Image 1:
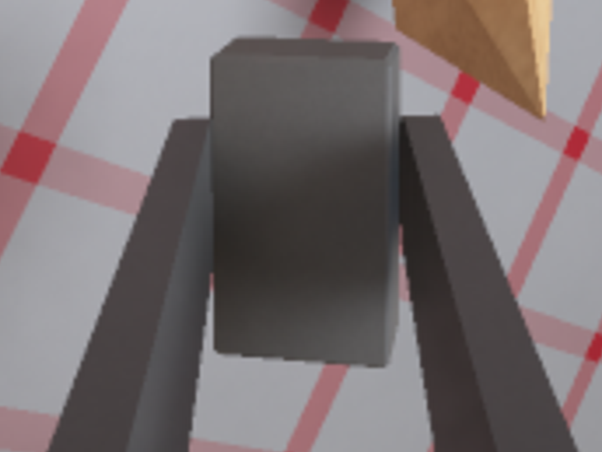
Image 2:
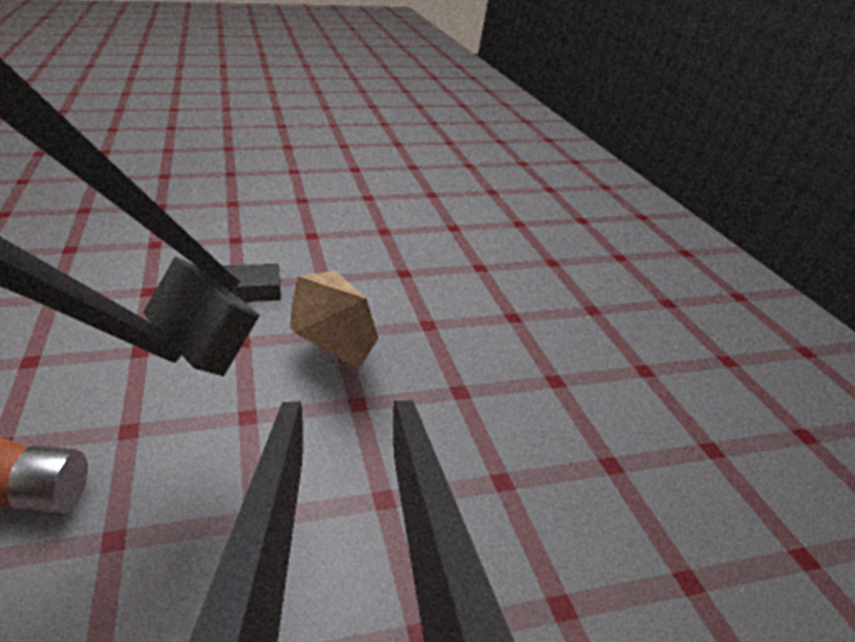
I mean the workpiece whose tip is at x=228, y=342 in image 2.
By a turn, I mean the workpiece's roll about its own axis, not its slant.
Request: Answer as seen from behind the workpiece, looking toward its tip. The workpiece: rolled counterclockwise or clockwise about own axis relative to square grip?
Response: clockwise

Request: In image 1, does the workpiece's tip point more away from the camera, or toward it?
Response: away
